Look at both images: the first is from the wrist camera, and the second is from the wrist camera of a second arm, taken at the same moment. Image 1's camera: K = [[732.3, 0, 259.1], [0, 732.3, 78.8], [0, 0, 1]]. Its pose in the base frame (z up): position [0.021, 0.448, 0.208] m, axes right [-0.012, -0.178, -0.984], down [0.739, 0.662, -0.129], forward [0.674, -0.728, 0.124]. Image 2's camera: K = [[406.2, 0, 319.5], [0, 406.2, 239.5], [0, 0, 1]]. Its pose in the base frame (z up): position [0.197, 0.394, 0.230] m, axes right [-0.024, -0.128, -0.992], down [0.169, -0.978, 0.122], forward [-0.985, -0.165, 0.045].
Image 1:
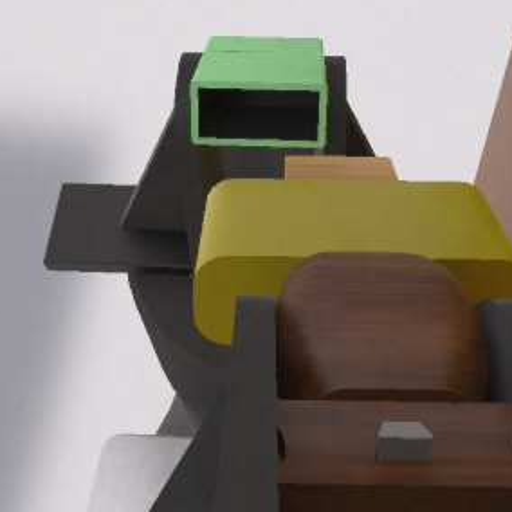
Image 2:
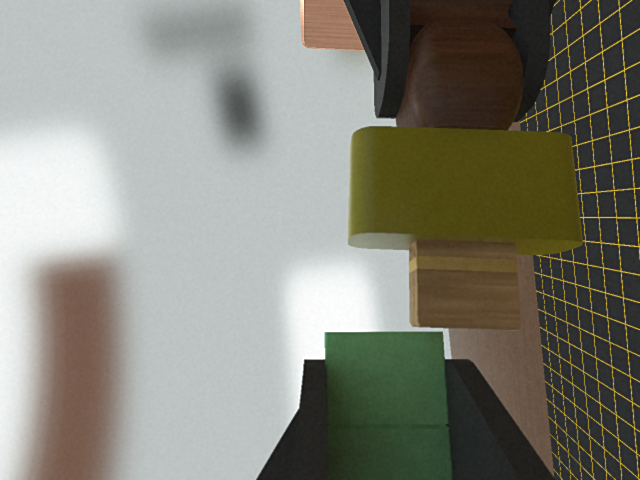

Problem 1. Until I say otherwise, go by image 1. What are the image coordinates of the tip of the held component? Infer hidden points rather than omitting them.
(336, 172)
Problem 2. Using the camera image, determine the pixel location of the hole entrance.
(258, 114)
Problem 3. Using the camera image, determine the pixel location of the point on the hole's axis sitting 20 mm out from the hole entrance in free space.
(251, 164)
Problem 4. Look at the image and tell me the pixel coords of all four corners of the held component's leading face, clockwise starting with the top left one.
(287, 155), (387, 156), (384, 190), (286, 188)
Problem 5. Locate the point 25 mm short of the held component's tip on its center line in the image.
(351, 249)
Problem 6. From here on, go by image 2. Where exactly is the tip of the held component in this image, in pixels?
(463, 328)
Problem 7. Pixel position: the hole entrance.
(380, 331)
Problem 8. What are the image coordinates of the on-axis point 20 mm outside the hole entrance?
(377, 241)
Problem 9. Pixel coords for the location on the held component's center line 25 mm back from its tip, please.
(458, 203)
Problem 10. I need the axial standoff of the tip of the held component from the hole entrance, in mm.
1
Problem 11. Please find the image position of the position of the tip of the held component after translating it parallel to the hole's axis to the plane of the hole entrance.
(463, 331)
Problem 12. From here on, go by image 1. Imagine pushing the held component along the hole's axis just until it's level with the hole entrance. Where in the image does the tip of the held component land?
(336, 171)
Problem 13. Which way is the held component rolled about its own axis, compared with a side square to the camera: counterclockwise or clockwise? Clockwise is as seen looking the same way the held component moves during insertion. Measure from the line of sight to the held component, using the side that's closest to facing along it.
clockwise
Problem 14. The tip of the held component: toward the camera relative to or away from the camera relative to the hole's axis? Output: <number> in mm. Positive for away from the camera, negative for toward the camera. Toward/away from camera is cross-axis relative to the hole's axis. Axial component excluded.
11
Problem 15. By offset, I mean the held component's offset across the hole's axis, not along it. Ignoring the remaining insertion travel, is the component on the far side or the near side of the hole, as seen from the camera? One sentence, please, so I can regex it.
It is on the far side.
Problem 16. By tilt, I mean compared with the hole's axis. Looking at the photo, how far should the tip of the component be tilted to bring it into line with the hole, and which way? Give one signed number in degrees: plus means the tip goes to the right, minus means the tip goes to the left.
2°
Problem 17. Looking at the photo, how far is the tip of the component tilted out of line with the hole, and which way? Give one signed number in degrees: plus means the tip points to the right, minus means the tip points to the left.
-2°
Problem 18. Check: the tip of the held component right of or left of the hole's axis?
right
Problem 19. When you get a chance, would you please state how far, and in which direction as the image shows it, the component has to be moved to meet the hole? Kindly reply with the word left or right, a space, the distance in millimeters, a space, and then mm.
left 14 mm
